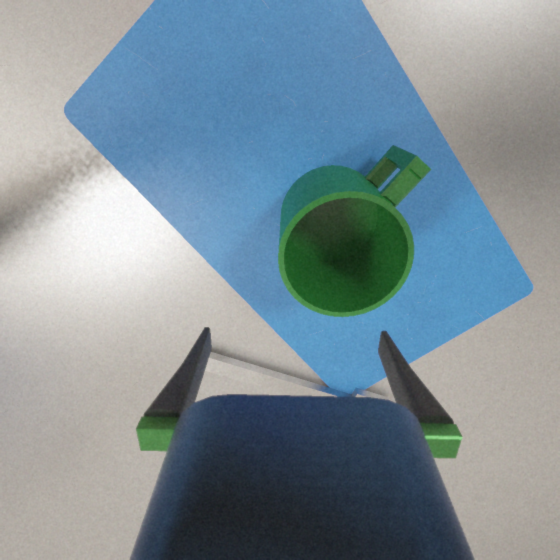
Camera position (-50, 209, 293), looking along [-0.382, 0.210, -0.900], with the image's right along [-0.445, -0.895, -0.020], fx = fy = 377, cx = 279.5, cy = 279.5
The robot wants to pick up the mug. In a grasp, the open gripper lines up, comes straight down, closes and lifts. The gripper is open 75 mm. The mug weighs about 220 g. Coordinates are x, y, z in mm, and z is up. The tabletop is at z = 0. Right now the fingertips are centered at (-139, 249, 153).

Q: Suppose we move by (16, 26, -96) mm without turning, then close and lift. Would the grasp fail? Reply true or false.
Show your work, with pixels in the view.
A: Open fingertips: (192, 252) and (303, 254)
Their height above the table: 57 mm
Way in: clear.
The fingers overlap it by 31 mm from their tips.
Width at the pads: 4 mm
Once gripped, the pads press on it about 5° from head-on.
Weight: about 220 g
Center of mass: (341, 225), 43 mm horizontally from the middle of where it's gripped
The pads can hold that.
Answer: false
